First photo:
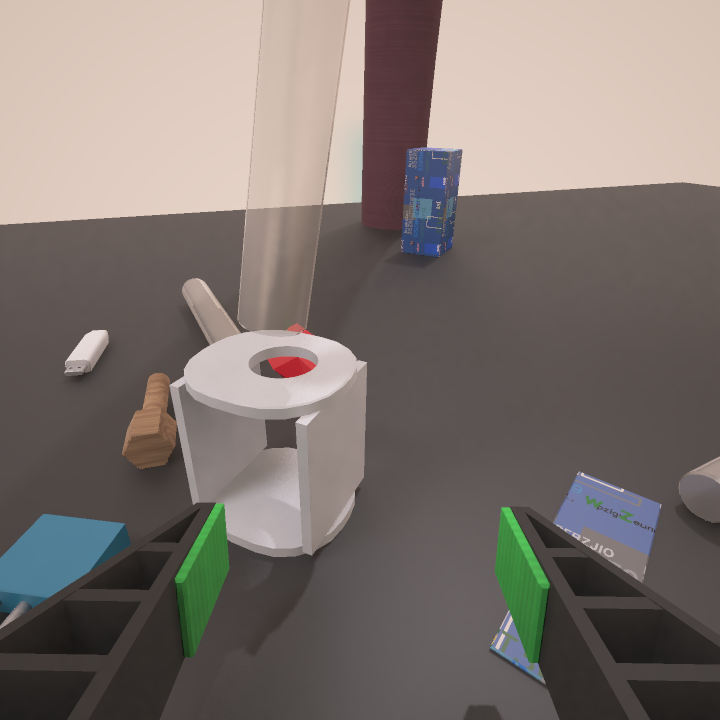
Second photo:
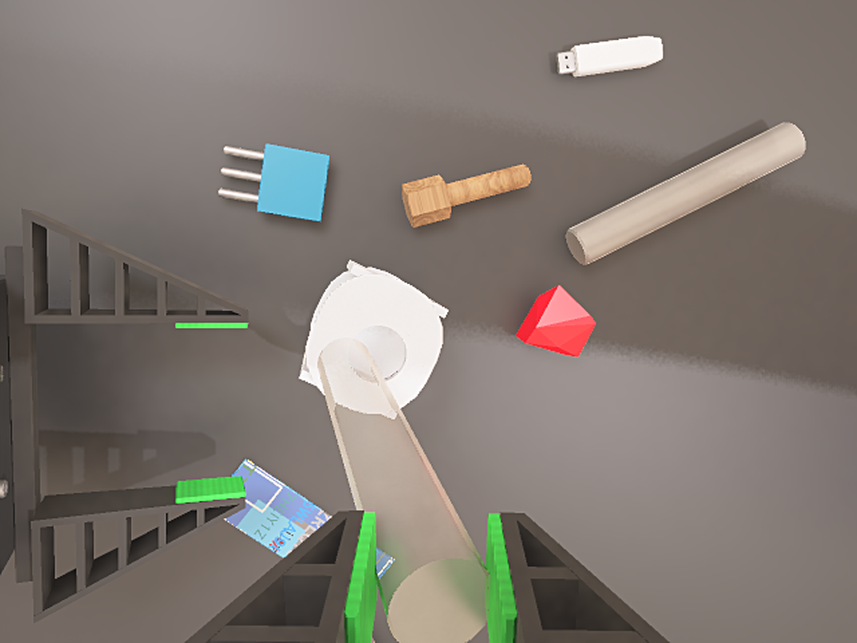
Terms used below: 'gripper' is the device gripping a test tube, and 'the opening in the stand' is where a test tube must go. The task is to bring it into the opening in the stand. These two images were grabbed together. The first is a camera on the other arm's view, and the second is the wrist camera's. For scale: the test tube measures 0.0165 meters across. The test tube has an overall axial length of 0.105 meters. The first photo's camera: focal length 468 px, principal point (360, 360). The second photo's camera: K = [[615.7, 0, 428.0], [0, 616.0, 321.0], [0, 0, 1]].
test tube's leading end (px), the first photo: (272, 326)
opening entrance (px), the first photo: (283, 361)
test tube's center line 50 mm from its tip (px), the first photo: (296, 95)
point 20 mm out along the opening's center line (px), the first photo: (279, 292)
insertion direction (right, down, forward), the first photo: [-0.02, 0.89, 0.46]
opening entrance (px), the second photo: (377, 354)
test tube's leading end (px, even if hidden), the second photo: (344, 362)
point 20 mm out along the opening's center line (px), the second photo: (382, 366)
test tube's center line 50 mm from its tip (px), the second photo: (374, 436)
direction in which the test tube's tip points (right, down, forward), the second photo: [-0.26, -0.28, 0.92]
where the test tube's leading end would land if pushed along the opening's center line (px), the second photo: (343, 353)
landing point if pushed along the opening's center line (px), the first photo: (276, 381)
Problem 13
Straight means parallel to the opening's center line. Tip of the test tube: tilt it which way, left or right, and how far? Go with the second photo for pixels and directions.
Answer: 6° to the right
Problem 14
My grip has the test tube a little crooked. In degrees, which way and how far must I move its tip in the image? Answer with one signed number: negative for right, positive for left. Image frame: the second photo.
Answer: -6°
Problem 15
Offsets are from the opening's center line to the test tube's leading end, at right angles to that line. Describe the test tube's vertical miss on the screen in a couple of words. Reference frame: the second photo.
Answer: Too far up
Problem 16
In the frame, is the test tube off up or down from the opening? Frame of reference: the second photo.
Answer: up
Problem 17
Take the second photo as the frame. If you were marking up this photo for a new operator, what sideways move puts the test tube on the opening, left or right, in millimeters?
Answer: Right, 11.3 mm
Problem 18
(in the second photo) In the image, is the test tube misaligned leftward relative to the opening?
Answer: Yes
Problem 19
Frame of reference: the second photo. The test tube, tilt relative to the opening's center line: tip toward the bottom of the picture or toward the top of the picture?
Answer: up
